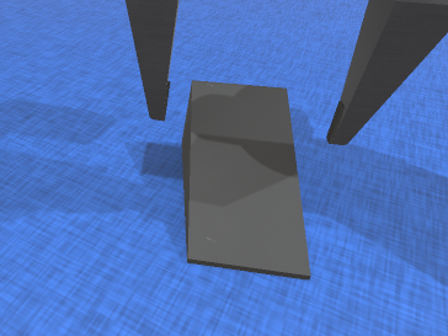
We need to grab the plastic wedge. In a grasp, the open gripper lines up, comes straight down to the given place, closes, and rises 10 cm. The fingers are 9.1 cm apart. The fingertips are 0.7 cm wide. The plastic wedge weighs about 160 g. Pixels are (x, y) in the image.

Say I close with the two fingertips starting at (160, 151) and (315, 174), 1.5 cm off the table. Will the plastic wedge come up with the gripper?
Yes
